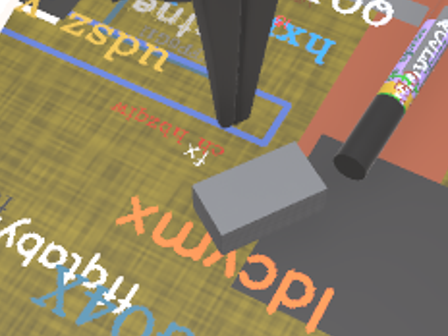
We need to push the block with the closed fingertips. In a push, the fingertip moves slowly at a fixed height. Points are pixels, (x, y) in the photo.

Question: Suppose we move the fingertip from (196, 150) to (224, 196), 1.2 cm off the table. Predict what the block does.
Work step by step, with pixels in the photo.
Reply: In the photo, it goes mostly down.
The center of mass is at (259, 197).
The push's line passes left of the center of mass.
Pushing down, left of the center of mass, turns it counterclockwise.
Answer: It slides, and turns counterclockwise by about 15° (seen from above).
